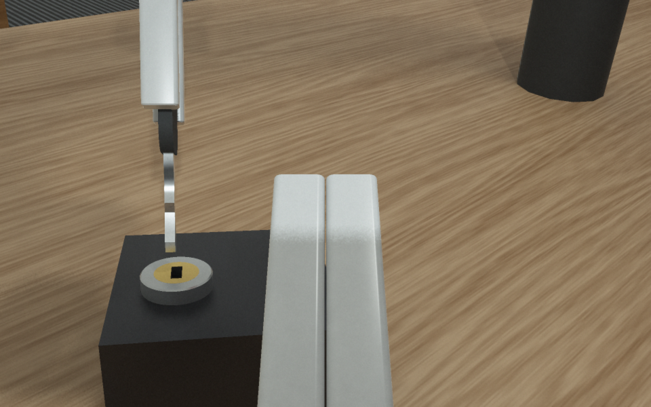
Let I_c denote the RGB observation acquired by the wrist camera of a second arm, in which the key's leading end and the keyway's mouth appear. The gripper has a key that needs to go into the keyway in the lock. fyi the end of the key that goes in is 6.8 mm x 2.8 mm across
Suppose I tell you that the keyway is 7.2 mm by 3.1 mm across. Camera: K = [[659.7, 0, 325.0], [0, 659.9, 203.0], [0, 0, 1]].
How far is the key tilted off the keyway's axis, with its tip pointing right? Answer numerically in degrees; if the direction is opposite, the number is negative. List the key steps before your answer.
Tip at (170, 251)
30 mm back along its center line: (168, 147)
If it were straight, that would be at (164, 152)
The difference has a component of 4.4 px right
At about 3.67 px/mm, that's 4.4 / 3.67 = 1.2 mm
Its rear end leans asin(1.2 / 30) = 2° that way, so its tip points left
Final answer: -2
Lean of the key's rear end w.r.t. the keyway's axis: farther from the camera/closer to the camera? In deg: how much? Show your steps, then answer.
If it were straight, the key would be seen about 64° from end-on
It's seen about 86° from end-on
Its rear end leans 86 - 64 = 22° farther from the camera, so its tip points closer to the camera
Final answer: 22° farther
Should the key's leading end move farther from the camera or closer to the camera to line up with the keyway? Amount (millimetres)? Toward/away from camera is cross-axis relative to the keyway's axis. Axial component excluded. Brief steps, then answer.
Tip at (170, 251), keyway at (176, 272)
Gap along the axis ≈ 5.3 mm
Pushed straight in, it lands at (171, 268)
Its miss has a component of 4.5 px farther from the camera
Scale that way ≈ 1.63 px/mm
Offset = 4.5 / 1.63 = 2.8 mm
Final answer: 2.8 mm closer
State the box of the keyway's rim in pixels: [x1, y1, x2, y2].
[170, 266, 182, 278]
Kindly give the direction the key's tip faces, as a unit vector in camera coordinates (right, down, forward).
[0.02, 1.00, 0.00]
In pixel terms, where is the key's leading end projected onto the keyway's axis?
(175, 256)
